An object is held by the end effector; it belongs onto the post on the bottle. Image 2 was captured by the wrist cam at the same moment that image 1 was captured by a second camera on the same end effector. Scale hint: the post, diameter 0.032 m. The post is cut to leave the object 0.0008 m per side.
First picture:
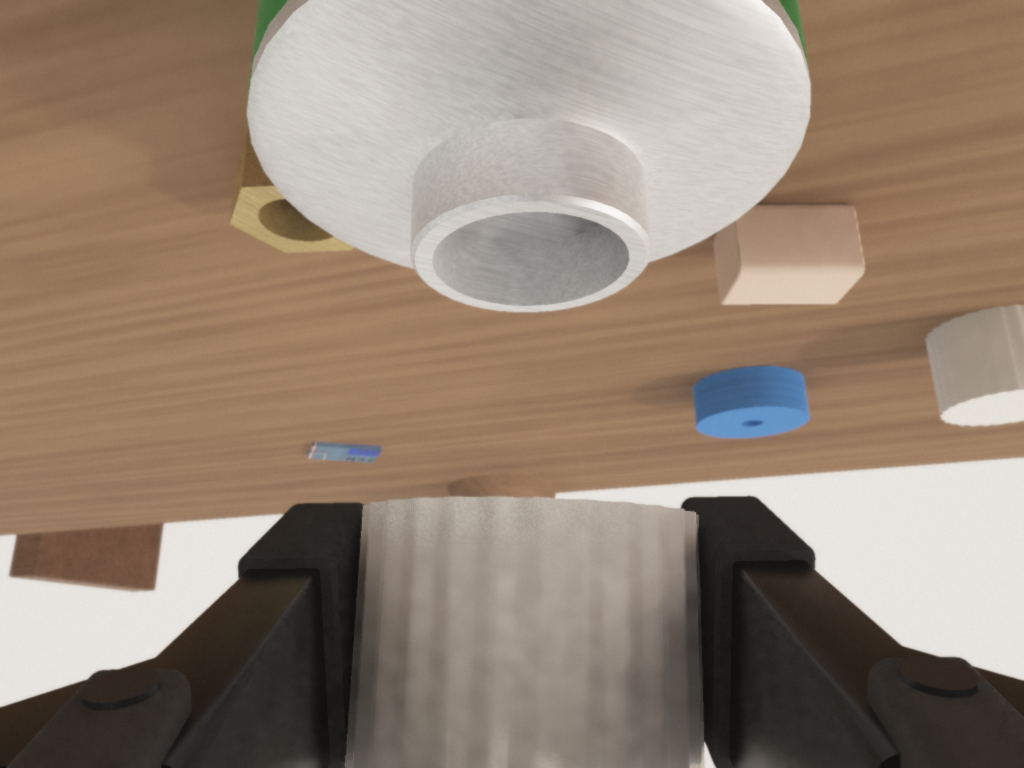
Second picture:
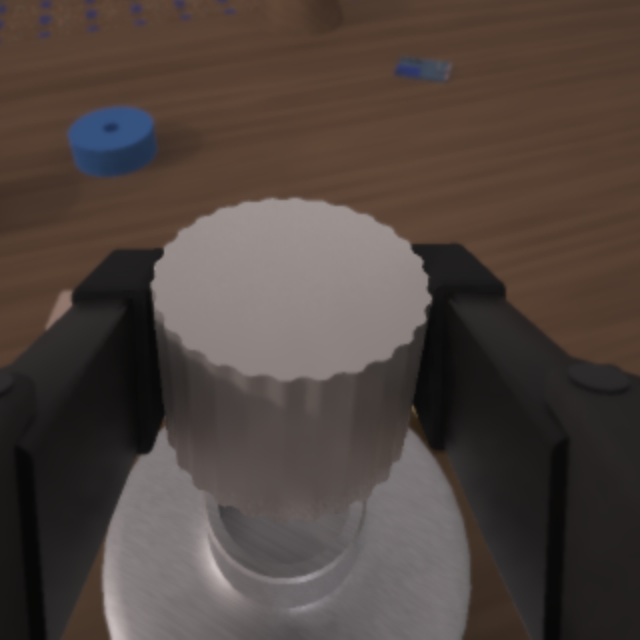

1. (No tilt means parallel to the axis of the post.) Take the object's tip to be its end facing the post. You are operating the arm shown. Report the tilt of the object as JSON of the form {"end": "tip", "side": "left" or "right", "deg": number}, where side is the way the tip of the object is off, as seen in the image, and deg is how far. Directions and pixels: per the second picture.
{"end": "tip", "side": "left", "deg": 2}
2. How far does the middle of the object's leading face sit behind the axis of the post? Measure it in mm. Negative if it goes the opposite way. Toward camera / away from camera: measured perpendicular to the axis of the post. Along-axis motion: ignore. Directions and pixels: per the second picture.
-4
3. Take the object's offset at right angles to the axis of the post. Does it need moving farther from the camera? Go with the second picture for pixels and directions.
Yes.
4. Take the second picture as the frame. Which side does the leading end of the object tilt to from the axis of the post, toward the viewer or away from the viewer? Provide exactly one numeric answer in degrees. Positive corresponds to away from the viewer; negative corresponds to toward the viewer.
-6
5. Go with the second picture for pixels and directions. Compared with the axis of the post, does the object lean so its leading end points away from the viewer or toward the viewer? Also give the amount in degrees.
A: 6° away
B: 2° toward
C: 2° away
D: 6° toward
D
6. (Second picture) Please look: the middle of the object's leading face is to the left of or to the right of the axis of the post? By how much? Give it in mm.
Right, 1 mm
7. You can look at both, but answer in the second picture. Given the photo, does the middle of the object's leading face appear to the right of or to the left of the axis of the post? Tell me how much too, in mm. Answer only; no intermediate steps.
Right, 1 mm
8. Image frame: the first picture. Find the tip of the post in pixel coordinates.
(530, 264)
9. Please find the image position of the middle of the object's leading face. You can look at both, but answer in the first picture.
(529, 513)
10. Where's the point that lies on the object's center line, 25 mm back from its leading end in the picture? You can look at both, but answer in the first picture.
(524, 747)
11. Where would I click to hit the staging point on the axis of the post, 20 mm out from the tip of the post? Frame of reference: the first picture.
(533, 406)
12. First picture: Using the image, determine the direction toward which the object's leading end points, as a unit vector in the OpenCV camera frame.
[0.03, -0.97, 0.23]
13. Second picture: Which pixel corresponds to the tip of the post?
(284, 489)
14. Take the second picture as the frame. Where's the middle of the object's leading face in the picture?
(286, 403)
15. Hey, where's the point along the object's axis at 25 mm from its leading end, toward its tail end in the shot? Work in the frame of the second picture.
(291, 279)
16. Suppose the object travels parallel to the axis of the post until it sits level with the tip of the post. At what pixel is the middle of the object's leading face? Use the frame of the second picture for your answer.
(288, 510)
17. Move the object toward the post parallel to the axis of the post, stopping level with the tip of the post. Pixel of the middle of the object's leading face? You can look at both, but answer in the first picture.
(524, 249)
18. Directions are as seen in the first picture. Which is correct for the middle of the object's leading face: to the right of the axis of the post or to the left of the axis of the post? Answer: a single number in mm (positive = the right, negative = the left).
-1
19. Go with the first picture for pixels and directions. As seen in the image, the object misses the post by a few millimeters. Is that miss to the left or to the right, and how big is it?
To the left, 1 mm
